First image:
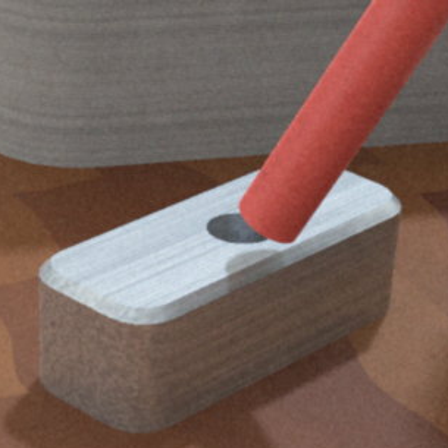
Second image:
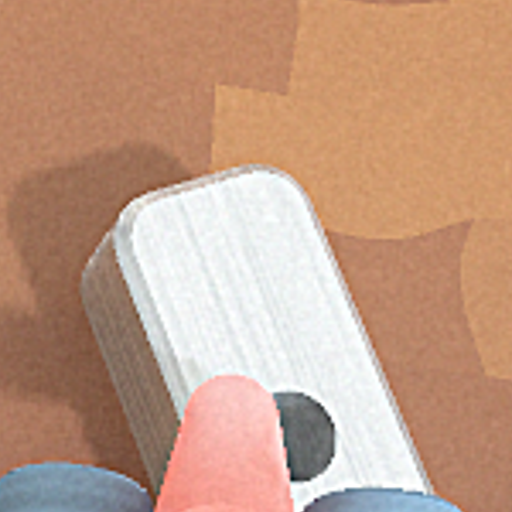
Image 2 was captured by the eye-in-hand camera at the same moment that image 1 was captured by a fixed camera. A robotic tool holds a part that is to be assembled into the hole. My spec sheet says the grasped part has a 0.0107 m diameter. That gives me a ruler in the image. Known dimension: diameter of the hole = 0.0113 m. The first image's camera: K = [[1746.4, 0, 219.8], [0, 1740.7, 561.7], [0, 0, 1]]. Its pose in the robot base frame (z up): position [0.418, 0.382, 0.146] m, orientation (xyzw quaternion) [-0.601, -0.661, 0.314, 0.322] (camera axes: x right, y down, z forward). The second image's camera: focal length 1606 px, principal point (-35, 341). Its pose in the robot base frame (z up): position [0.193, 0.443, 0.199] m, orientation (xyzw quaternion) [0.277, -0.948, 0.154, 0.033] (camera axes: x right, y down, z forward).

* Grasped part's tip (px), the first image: (268, 220)
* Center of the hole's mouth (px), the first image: (240, 228)
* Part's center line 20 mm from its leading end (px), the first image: (336, 120)
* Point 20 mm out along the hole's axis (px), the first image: (247, 110)
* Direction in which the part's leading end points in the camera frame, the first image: [-0.49, 0.63, 0.60]
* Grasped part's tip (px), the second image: (231, 420)
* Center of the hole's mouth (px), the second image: (291, 436)
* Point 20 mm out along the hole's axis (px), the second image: (355, 395)
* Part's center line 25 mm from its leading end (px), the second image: (229, 451)
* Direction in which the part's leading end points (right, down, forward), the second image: [0.17, -0.08, 0.98]
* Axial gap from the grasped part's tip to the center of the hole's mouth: 5.6 mm
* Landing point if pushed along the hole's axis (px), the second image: (216, 431)
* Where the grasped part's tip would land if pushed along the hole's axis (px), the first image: (265, 252)

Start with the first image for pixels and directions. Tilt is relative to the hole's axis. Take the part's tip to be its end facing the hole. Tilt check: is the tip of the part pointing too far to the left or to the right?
left

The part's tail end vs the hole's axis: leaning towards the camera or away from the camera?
Towards

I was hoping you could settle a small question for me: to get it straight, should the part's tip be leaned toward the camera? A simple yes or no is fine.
Yes

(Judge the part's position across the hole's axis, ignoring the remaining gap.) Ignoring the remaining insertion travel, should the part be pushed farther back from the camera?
Yes.

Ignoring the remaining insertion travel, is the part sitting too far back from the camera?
No.

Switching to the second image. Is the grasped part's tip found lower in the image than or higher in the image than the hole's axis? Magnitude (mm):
0.3 mm higher
